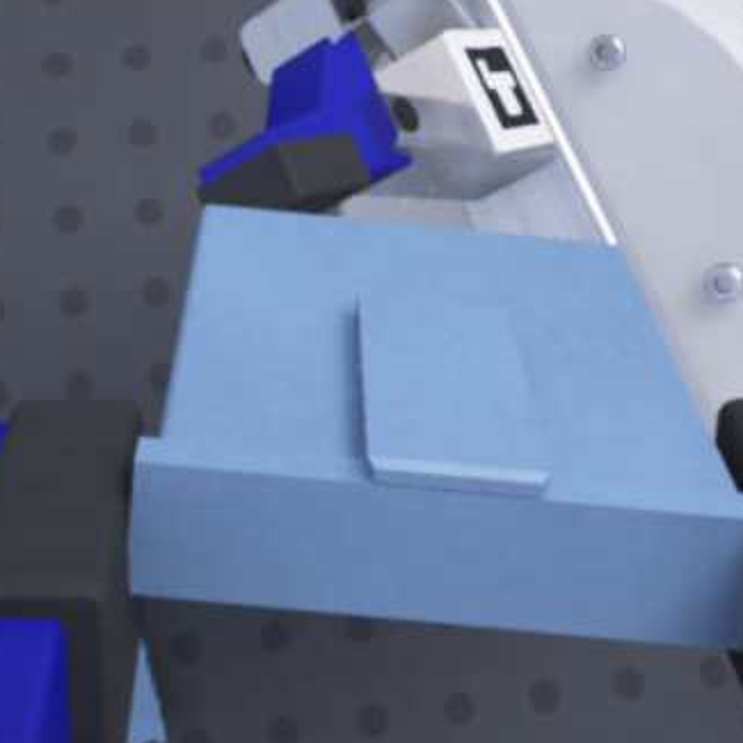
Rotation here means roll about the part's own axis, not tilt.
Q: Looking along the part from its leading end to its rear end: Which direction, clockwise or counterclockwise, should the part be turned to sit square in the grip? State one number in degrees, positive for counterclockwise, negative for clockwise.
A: -5
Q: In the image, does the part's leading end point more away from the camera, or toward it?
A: away
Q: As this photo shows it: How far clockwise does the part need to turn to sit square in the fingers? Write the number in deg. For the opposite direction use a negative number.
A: -5
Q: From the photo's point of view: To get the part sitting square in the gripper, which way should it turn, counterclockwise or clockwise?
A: counterclockwise
